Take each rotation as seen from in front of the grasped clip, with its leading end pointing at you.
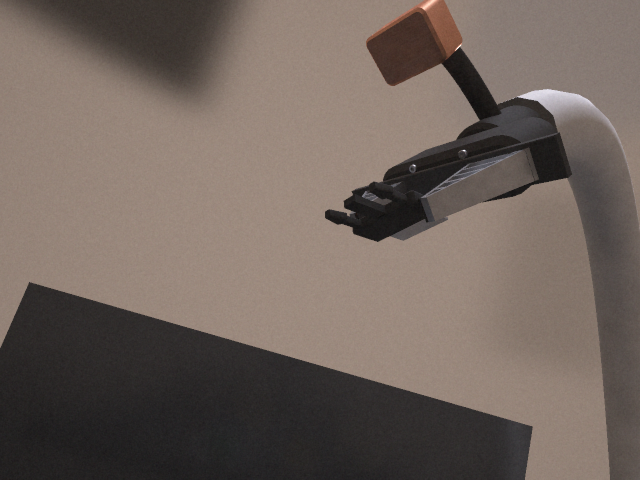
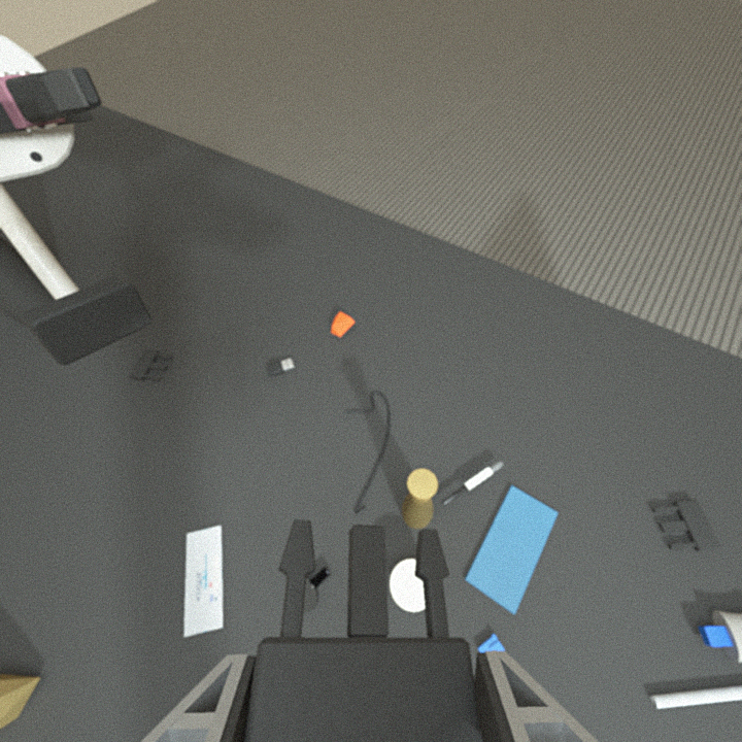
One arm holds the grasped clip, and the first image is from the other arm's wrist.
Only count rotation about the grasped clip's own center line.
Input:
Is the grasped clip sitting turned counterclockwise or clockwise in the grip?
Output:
Counterclockwise
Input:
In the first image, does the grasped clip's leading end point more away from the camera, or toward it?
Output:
Toward
